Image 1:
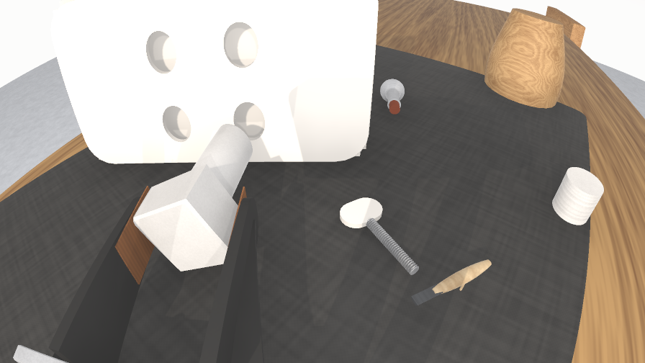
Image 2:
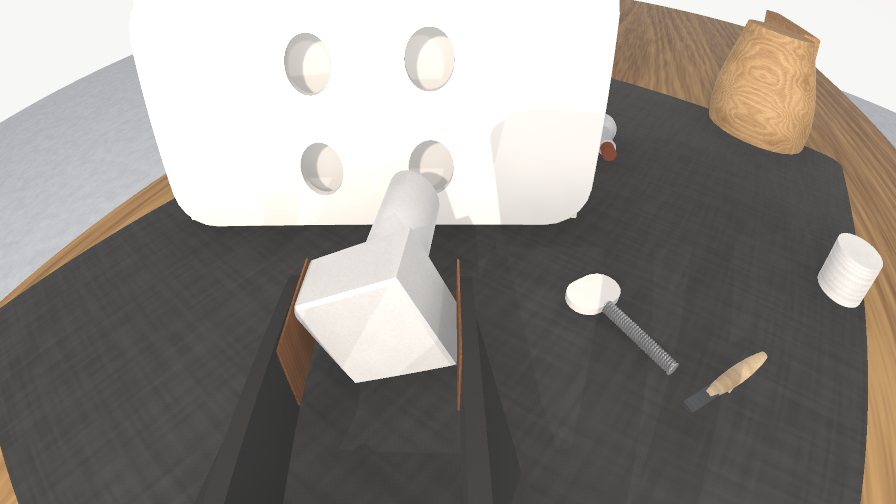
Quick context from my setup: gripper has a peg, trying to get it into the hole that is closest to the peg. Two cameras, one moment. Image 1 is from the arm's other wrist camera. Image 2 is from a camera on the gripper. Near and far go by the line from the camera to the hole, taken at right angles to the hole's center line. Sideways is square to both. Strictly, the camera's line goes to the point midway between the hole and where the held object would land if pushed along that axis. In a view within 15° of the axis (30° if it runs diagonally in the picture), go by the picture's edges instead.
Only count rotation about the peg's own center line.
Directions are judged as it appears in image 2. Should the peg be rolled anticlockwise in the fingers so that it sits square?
No
